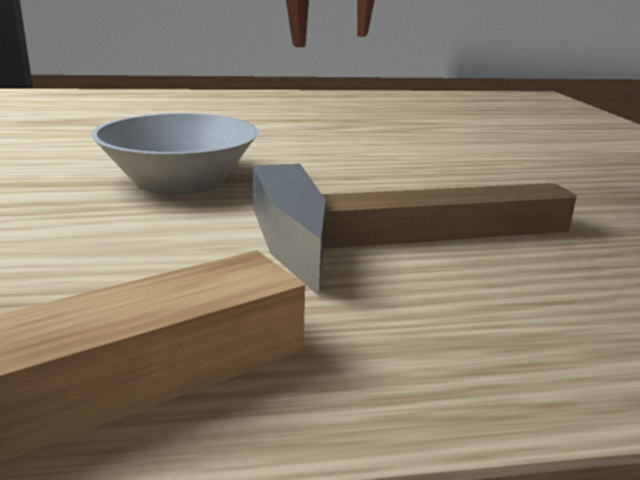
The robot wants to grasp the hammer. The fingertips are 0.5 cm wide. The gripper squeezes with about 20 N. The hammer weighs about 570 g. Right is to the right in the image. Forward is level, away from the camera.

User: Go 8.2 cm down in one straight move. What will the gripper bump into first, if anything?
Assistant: The hammer
